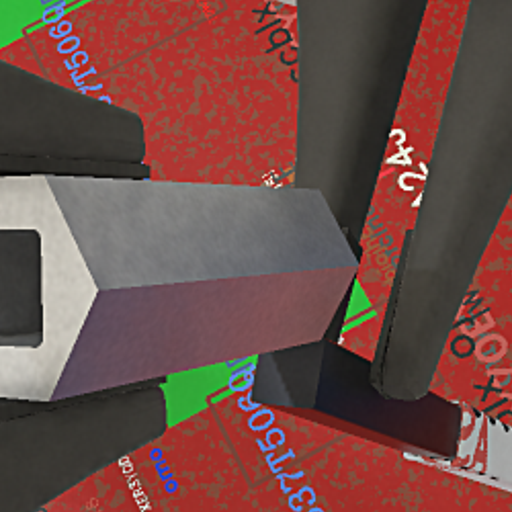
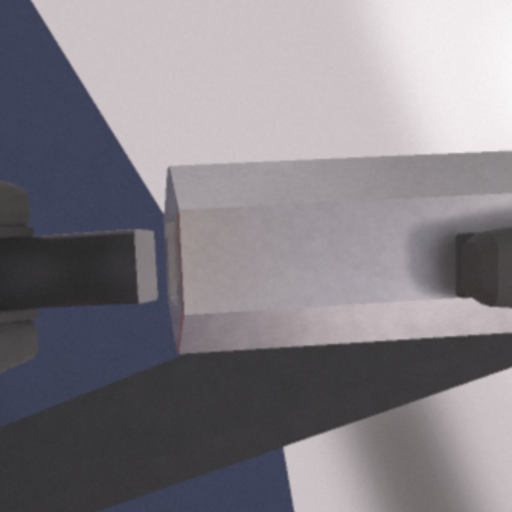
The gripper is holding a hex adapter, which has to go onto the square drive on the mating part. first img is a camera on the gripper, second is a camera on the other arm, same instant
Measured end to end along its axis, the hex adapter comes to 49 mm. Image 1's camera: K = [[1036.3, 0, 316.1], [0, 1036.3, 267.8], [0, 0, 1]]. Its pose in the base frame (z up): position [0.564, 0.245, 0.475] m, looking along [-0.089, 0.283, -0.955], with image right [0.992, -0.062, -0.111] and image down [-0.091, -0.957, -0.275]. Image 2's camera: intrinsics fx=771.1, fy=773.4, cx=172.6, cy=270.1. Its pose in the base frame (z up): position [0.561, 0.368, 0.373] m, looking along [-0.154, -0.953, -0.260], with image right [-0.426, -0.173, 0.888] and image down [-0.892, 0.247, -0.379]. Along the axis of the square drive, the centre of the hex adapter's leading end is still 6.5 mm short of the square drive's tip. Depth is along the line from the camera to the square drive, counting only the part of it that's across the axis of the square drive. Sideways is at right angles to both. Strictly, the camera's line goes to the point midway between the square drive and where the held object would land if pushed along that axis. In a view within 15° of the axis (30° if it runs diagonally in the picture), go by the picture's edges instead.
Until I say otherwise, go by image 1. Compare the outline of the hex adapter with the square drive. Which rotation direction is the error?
Counterclockwise
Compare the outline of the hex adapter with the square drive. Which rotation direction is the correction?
Clockwise
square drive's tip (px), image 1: (287, 369)
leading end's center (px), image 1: (283, 264)
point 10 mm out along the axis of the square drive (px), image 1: (249, 353)
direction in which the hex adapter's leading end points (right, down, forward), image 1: [0.46, -0.04, 0.88]
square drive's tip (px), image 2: (146, 265)
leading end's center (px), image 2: (171, 260)
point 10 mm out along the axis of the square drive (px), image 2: (220, 261)
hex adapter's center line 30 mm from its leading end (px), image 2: (424, 246)
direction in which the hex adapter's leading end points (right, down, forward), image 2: [-1.00, 0.06, -0.08]
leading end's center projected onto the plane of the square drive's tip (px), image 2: (117, 263)
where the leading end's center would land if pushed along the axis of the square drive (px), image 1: (306, 278)
